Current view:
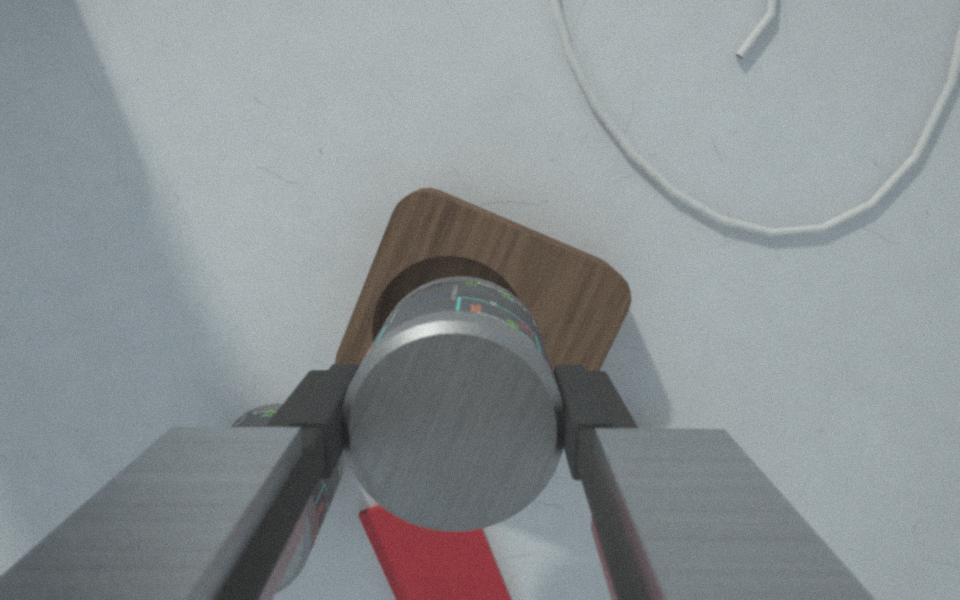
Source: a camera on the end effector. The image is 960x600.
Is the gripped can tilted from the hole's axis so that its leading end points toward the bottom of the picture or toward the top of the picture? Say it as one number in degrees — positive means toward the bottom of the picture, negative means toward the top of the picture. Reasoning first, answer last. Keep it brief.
Leading end at (461, 356)
50 mm back along its center line: (453, 426)
If it were straight, that would be at (454, 427)
The difference has a component of 1.6 px toward the top of the picture
At about 4.56 px/mm, that's 1.6 / 4.56 = 0.4 mm
Its back end leans asin(0.4 / 50) = 0° that way
So: 0
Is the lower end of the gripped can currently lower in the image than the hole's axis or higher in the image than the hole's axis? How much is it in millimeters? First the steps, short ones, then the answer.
Leading end at (461, 356), hole at (449, 332)
Gap along the axis ≈ 31.7 mm
Pushed straight in, it lands at (463, 327)
Its miss has a component of 5.0 px toward the top of the picture
Scale that way ≈ 3.0 px/mm
Offset = 5.0 / 3.0 = 1.7 mm
So: 1.7 mm higher
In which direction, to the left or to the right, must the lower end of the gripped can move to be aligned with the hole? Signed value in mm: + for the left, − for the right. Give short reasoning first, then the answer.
Leading end at (461, 356), hole at (449, 332)
Gap along the axis ≈ 31.7 mm
Pushed straight in, it lands at (463, 327)
Its miss has a component of 14.5 px to the right
Scale that way ≈ 3.1 px/mm
Offset = 14.5 / 3.1 = 4.7 mm
So: +4.7
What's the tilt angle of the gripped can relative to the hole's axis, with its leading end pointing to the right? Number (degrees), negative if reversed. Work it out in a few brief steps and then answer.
Leading end at (461, 356)
50 mm back along its center line: (453, 426)
If it were straight, that would be at (454, 427)
The difference has a component of 1.1 px to the left
At about 4.87 px/mm, that's 1.1 / 4.87 = 0.2 mm
Its back end leans asin(0.2 / 50) = 0° that way
So: 0
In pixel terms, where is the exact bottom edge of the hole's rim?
(449, 404)
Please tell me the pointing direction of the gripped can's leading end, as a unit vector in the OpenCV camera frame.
[0.00, -0.21, 0.98]
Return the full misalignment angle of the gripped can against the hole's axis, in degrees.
0
